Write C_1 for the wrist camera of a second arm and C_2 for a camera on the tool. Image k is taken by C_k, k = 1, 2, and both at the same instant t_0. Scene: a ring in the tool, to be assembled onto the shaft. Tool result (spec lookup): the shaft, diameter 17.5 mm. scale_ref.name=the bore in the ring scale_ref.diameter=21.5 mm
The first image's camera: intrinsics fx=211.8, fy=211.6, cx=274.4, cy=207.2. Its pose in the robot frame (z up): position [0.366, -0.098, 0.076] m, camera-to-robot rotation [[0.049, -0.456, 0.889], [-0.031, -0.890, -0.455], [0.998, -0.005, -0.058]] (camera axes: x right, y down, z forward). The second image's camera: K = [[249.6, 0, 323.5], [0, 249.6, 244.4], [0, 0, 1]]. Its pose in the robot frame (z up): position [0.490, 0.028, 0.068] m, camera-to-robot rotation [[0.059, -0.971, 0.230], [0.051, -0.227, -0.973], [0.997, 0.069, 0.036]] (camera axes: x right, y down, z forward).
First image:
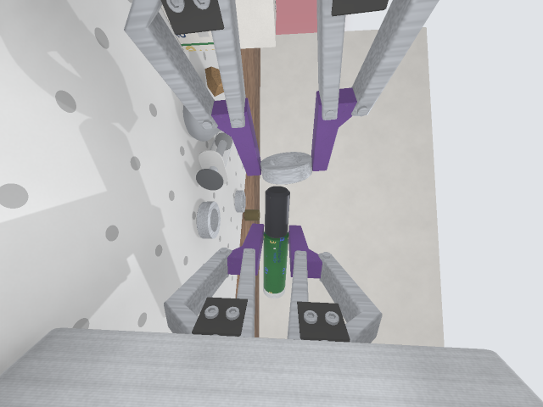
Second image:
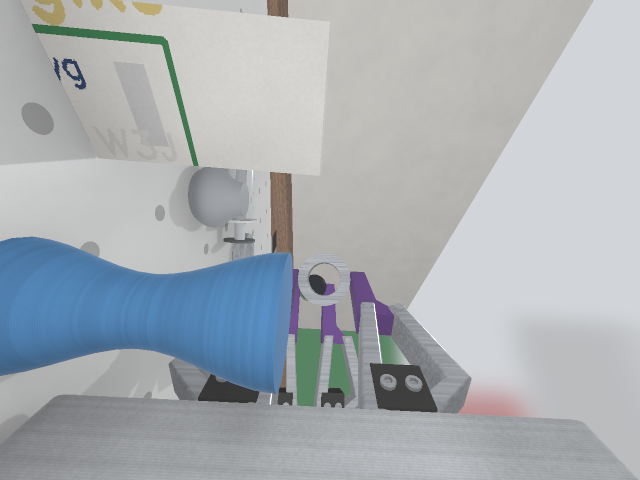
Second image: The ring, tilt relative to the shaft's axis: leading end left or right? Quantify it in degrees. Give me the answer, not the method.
9° right
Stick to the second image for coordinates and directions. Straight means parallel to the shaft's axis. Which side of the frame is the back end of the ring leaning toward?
Left
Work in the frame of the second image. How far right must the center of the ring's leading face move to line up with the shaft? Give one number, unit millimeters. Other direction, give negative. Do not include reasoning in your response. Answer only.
-6
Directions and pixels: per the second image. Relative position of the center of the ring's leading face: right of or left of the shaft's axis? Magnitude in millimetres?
6 mm right
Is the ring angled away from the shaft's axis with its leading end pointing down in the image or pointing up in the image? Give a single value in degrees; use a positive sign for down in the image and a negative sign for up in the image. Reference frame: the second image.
-4
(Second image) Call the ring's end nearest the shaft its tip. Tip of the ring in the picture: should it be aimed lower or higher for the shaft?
lower
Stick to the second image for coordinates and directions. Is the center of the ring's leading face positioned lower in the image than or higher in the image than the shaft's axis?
higher
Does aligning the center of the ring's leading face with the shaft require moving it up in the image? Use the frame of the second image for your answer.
no
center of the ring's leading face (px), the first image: [287, 173]
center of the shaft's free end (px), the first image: [277, 189]
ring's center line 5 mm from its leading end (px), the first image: [286, 166]
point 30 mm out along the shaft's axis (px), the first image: [279, 145]
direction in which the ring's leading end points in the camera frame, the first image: [0.13, 0.85, 0.52]
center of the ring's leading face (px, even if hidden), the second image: [324, 279]
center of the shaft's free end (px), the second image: [314, 286]
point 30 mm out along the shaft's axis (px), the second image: [318, 283]
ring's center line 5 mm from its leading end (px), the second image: [324, 279]
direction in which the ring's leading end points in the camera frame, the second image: [0.05, 0.15, 0.99]
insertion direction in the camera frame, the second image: [-0.11, 0.22, 0.97]
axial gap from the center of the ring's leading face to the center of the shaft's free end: 10 mm
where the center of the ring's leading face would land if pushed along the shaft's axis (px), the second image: [323, 280]
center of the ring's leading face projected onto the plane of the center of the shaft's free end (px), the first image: [286, 187]
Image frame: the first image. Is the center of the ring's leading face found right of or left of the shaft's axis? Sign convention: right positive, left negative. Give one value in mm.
6
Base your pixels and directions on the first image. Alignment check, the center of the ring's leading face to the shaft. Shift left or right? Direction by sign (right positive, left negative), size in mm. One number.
-6
